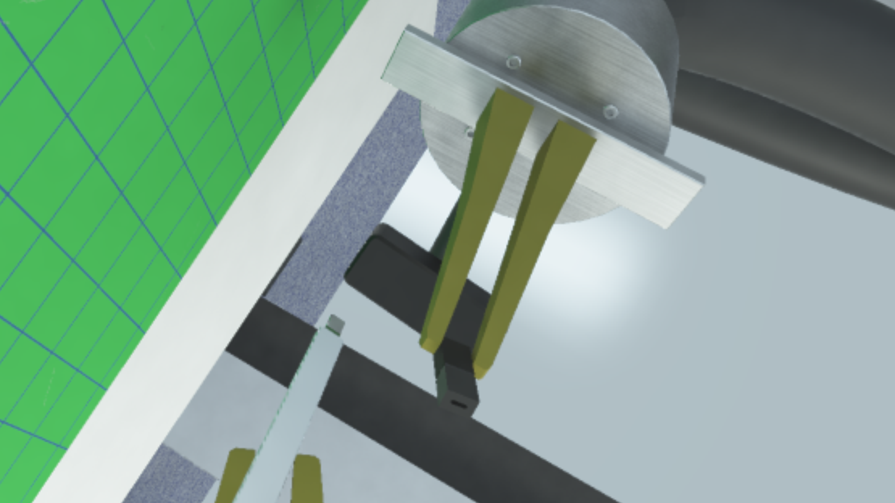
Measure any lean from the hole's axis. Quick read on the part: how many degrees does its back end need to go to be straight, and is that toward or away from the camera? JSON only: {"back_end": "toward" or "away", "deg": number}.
{"back_end": "away", "deg": 4}
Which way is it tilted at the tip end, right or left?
right
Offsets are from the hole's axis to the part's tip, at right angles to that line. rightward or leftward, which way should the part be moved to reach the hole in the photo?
rightward
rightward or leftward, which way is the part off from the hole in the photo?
leftward
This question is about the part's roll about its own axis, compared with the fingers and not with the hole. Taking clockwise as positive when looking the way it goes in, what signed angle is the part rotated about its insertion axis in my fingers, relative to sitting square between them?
26°
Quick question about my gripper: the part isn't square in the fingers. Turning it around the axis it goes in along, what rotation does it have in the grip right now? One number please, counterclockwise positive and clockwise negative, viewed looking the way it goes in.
-26°
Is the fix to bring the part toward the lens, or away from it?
Away from the lens, 21.4 mm.
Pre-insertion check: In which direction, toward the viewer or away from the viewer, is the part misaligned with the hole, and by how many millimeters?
Toward the viewer, 21.4 mm
